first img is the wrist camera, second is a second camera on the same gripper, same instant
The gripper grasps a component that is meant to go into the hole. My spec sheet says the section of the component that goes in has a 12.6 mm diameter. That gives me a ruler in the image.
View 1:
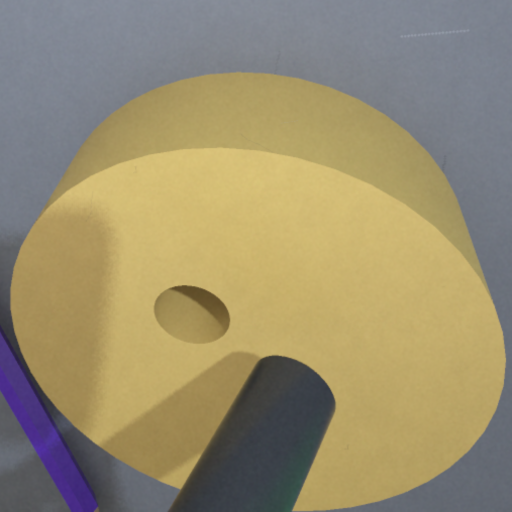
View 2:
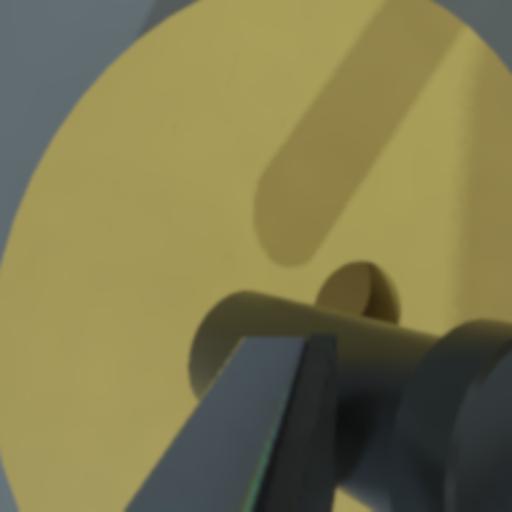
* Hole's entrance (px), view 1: [191, 315]
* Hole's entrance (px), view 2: [357, 314]
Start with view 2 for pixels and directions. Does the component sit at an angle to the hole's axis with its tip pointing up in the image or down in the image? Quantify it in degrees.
Down, 2 degrees
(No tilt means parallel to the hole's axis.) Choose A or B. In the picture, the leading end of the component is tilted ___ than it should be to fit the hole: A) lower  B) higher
A
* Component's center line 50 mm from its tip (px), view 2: [454, 438]
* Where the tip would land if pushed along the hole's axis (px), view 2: [233, 332]
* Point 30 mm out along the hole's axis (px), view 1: [157, 474]
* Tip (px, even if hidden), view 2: [235, 349]
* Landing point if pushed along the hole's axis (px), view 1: [296, 329]
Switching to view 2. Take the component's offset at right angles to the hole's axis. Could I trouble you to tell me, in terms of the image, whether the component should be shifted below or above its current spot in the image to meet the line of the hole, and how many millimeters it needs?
Above, 1.4 mm
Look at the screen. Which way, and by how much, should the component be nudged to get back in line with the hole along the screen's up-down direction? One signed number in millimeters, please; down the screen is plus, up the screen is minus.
-1.4 mm
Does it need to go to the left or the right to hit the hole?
right
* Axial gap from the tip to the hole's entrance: 11.4 mm
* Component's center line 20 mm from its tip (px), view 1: [239, 493]
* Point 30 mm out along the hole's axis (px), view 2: [396, 359]
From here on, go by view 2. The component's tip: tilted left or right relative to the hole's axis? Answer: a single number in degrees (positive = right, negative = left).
-19
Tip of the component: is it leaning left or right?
Left.
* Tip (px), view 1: [295, 384]
